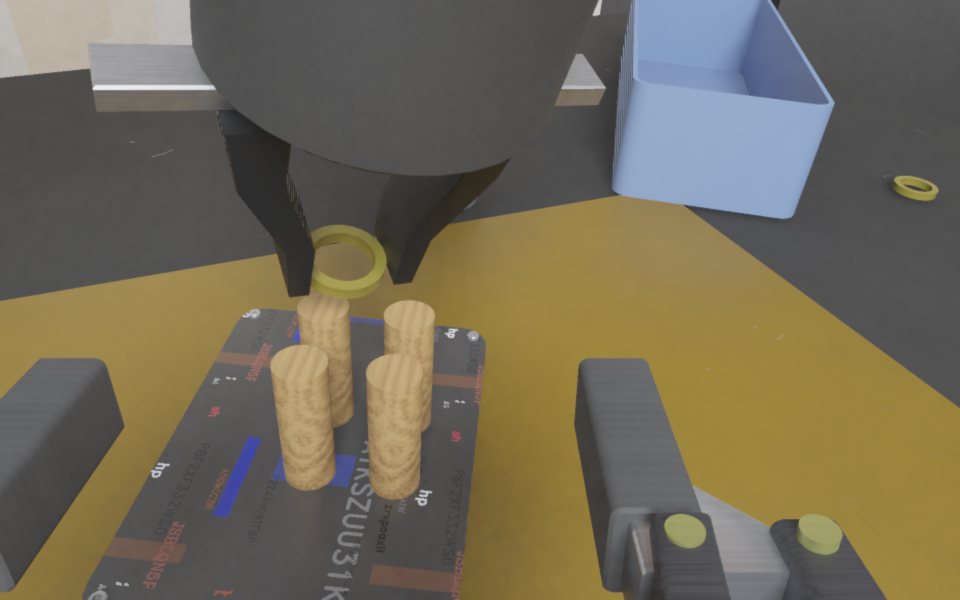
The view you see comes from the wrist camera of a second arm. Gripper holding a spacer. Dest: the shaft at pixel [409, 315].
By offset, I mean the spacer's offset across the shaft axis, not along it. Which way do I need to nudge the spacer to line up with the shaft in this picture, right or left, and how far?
Right, 19.5 mm
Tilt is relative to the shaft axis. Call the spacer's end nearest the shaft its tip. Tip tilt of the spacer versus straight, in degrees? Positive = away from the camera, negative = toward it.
+16°
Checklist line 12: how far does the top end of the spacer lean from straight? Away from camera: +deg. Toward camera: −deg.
-16°
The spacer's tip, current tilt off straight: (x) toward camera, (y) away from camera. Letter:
y
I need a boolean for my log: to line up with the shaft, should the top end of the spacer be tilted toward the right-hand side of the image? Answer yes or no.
no
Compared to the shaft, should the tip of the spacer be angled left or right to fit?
Right.
